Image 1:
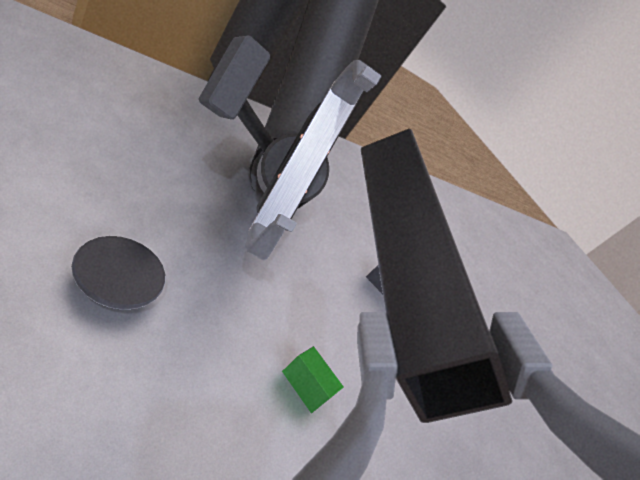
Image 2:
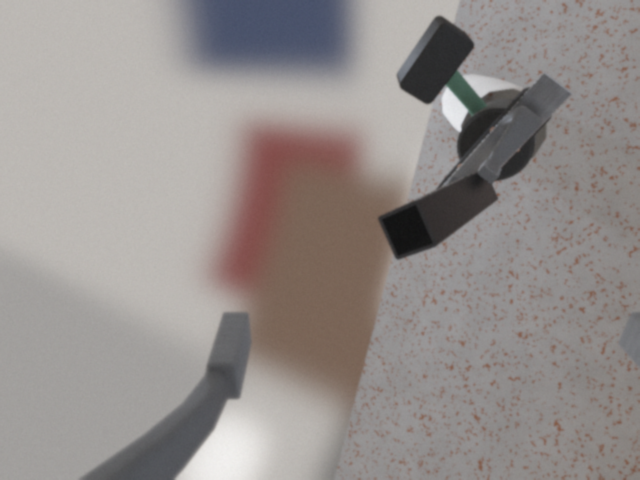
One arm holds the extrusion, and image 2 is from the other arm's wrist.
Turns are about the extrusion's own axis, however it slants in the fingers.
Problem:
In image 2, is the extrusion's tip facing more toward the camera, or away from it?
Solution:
toward
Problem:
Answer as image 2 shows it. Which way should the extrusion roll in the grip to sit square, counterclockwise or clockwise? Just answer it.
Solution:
counterclockwise
